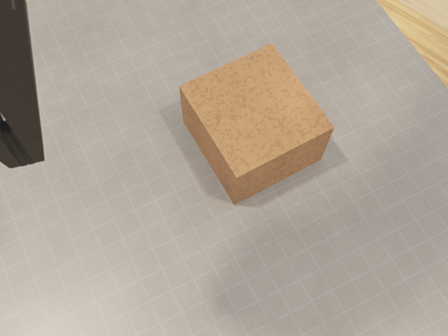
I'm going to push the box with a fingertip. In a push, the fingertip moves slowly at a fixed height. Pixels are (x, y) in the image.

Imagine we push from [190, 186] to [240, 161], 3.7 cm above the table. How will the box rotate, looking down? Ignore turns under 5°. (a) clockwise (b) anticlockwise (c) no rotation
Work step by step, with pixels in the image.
In the image, it goes mostly right.
The center of mass is at [252, 124]. Projected to the push's height, it's at [253, 116].
The push's line passes below the center of mass.
Pushing right, below the center of mass, turns it counterclockwise.
Answer: b
